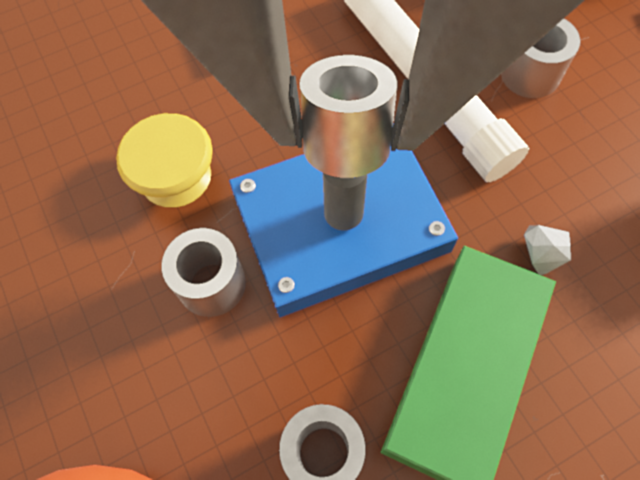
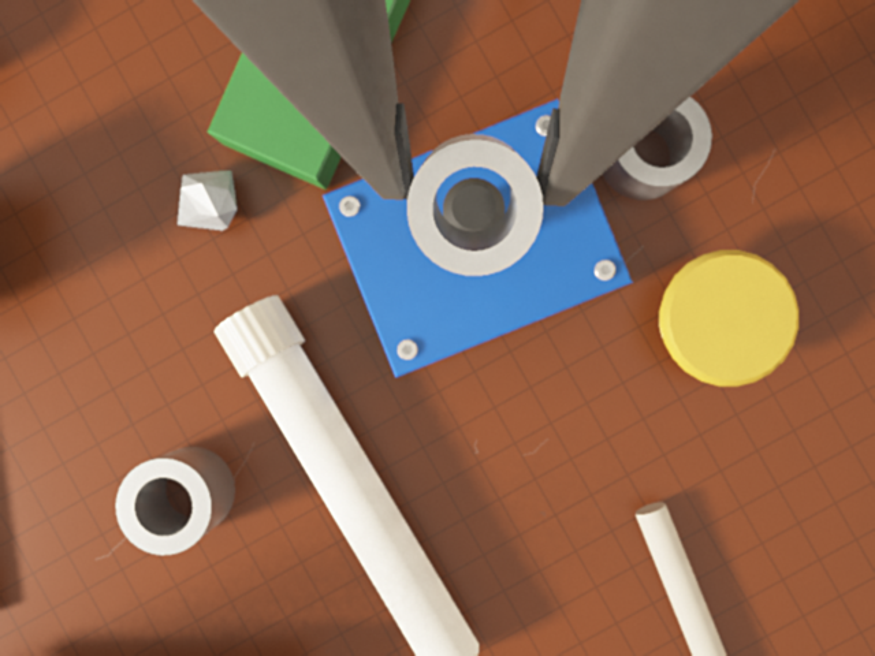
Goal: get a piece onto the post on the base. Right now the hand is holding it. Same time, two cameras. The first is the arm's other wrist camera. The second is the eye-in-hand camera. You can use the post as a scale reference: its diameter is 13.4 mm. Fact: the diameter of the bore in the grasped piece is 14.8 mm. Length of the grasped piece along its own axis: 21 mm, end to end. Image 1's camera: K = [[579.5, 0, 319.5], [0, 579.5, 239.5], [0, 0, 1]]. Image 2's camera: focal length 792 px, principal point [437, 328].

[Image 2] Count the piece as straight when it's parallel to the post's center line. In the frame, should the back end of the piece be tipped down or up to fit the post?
up

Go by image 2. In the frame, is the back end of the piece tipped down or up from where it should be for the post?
down

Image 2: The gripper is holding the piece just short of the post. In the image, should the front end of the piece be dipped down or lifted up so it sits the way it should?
down

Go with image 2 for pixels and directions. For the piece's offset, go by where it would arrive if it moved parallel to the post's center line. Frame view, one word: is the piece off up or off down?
up
